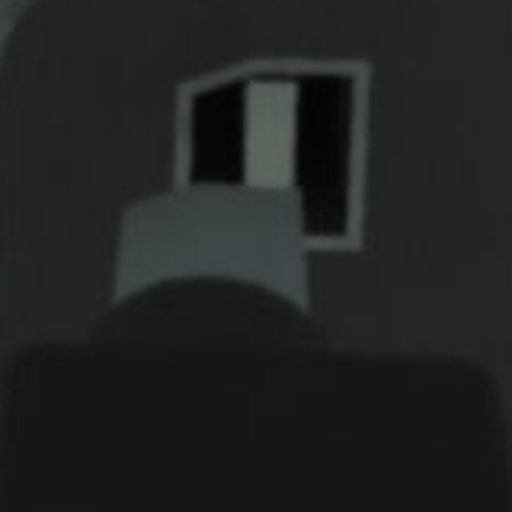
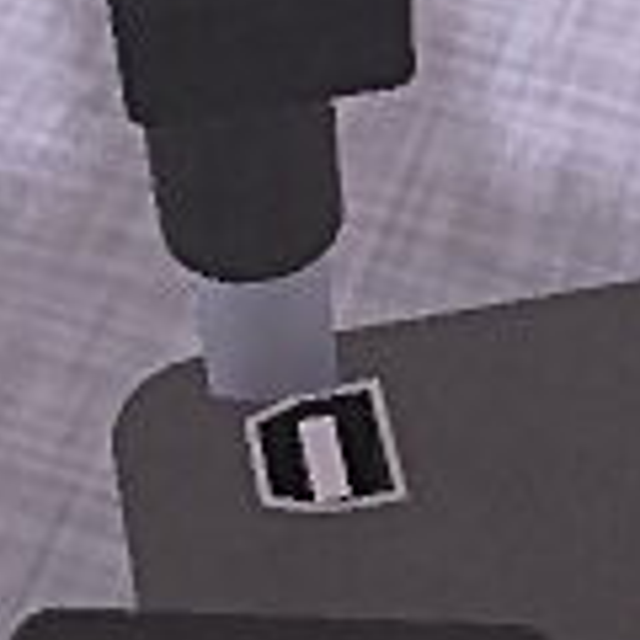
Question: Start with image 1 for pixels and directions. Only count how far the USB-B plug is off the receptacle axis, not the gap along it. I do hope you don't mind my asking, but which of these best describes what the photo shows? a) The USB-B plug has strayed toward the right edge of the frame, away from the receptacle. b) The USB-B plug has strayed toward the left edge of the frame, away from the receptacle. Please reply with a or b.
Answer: b
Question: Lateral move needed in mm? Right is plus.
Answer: 3 mm
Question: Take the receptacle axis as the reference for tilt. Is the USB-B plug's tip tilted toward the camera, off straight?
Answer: No.
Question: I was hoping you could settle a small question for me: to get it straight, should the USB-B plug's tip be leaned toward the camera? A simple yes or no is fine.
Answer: Yes
